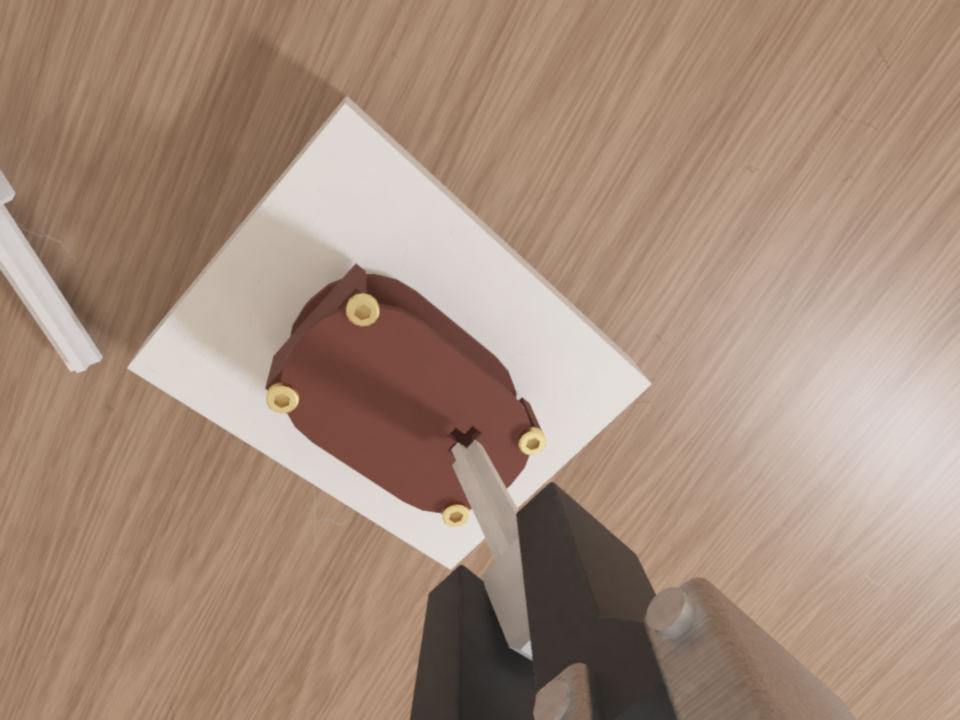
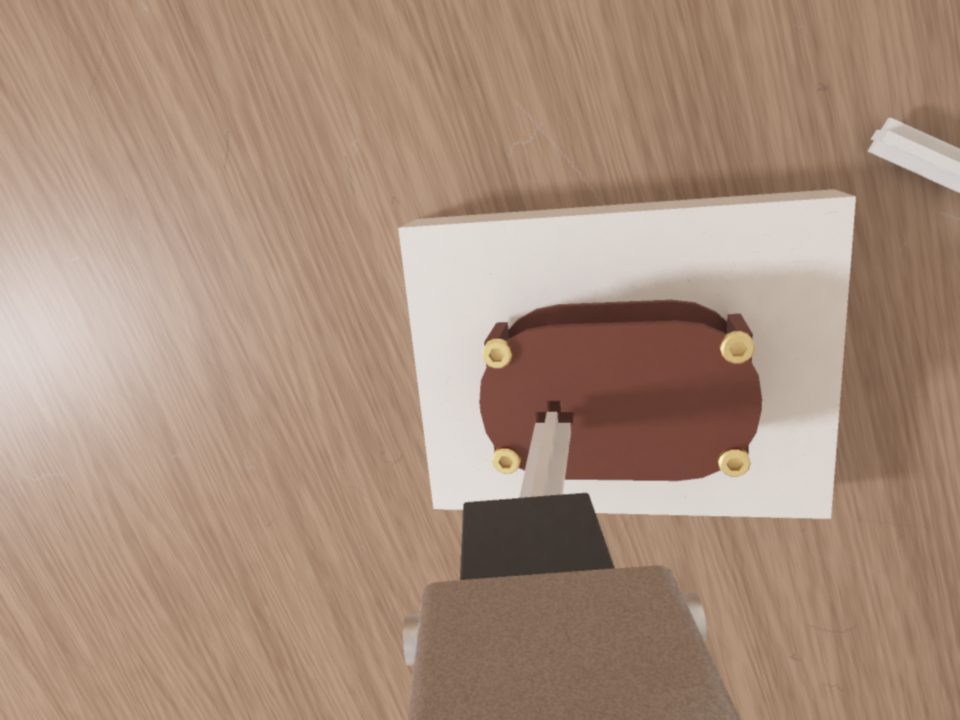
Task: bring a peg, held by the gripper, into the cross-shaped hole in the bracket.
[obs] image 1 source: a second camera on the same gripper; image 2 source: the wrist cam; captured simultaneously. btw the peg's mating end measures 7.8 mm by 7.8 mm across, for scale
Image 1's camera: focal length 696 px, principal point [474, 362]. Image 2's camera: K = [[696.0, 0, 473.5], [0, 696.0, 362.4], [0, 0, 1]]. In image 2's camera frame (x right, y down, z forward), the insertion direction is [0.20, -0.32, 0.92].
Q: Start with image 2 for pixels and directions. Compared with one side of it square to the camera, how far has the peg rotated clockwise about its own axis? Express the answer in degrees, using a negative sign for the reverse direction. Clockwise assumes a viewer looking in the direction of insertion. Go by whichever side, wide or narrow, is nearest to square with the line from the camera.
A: -12
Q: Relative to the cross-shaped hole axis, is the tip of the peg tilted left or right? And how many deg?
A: left, 2 degrees
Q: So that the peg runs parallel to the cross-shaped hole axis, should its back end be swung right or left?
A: left
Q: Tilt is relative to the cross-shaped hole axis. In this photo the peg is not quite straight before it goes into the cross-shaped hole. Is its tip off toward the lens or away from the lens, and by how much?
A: Toward the lens, 8°
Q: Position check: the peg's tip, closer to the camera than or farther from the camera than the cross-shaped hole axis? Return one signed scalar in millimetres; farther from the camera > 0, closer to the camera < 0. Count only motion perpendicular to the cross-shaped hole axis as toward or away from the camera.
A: 0
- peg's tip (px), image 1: [467, 455]
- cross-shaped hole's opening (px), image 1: [464, 441]
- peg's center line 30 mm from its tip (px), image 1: [504, 528]
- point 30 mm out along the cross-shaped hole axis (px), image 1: [485, 524]
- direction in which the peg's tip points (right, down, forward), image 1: [-0.24, -0.34, 0.91]
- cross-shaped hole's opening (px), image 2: [555, 418]
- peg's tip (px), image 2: [553, 427]
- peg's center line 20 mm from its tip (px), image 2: [543, 480]
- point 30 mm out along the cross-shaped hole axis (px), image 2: [540, 480]
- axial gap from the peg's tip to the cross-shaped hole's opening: 5 mm
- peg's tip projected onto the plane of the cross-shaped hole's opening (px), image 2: [555, 417]
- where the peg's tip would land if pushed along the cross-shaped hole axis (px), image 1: [463, 442]
